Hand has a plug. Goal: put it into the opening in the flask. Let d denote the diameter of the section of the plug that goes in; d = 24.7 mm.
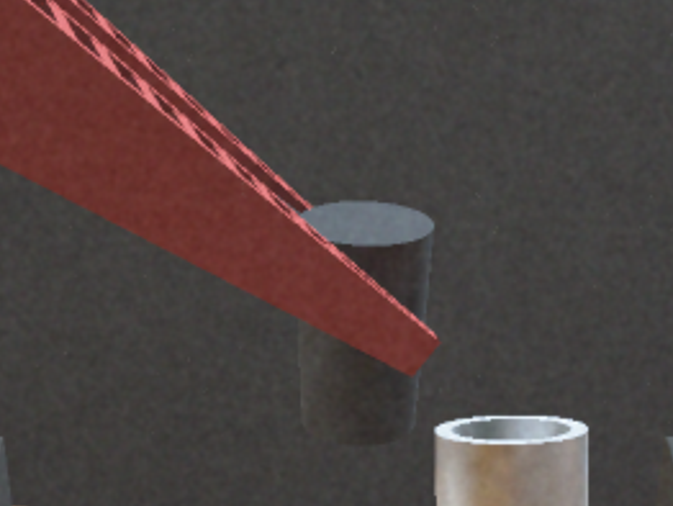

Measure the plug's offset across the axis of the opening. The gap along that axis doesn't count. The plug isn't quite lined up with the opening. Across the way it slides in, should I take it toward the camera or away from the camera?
away

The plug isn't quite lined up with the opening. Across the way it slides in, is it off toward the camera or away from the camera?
toward

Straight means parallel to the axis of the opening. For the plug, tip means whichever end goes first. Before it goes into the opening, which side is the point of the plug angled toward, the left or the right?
It's angled toward the left.

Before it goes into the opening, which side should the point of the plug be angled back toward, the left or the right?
It should be angled back toward the right.

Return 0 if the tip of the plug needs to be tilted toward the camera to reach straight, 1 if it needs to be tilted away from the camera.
0

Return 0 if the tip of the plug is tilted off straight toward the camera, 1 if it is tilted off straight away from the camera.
1

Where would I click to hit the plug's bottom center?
(357, 421)

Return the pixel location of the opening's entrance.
(511, 429)

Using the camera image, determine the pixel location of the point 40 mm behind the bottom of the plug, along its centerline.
(364, 231)

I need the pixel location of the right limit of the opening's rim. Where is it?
(571, 427)

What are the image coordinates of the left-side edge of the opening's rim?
(451, 430)

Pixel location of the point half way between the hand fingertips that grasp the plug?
(397, 322)

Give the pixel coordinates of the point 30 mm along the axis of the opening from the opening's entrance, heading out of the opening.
(509, 284)

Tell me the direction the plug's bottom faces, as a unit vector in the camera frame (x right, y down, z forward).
[-0.03, 0.89, 0.46]

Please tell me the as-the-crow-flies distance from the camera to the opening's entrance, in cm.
34.5 cm

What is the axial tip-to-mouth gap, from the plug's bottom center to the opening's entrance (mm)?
4.3 mm

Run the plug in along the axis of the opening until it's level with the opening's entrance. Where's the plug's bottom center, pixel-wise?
(358, 442)
